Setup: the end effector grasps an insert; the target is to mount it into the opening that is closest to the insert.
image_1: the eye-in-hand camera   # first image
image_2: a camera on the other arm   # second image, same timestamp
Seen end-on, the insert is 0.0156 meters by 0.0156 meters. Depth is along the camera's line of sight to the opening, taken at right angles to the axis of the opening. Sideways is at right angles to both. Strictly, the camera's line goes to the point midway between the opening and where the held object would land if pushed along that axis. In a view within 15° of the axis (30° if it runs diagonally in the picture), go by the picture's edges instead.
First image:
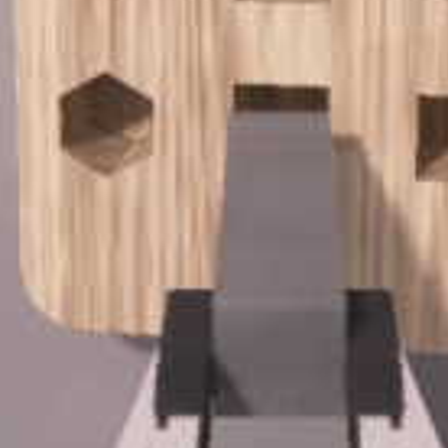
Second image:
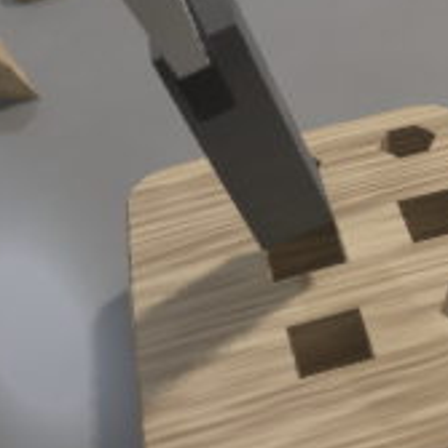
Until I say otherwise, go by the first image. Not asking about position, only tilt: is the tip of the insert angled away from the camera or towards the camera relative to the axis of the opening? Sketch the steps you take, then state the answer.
Tip at (279,155)
30 mm back along its center line: (279,266)
If it were straight, that would be at (255,225)
The difference has a component of 32.7 px away from the camera
At about 7.06 px/mm, that's 32.7 / 7.06 = 4.6 mm
Its back end leans asin(4.6 / 30) = 9° that way, so its tip points towards the camera
=> Towards

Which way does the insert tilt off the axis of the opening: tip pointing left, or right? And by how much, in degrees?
9 degrees left

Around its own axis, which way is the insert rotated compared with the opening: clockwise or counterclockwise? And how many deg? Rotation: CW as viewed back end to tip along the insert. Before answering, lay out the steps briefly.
Across its tip, its midline runs from (229,155) to (328,155)
Matched to the opening, that would run from (229,155) to (328,155)
So it's rolled about 0°
=> 0 degrees

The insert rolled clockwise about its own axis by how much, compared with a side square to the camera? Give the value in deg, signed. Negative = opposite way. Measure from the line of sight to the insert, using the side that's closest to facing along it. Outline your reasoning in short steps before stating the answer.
Across its tip, its midline runs from (229,155) to (328,155)
Square to the camera, that would run from (229,155) to (328,155)
So it's rolled about 0°
=> 0
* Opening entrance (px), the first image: (281,132)
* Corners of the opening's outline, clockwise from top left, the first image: (234,84), (330,87), (328,180), (233,176)
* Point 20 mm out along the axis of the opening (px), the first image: (267,171)
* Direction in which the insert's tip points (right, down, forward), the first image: [0.00, -0.35, 0.94]
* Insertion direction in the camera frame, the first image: [0.11, -0.16, 0.98]
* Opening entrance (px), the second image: (303,248)
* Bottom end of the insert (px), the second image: (291,210)
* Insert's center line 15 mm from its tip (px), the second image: (263,158)
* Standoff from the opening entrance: 10.8 mm
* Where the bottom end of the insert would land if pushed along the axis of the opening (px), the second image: (301,251)
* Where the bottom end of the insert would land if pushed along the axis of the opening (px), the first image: (286,135)
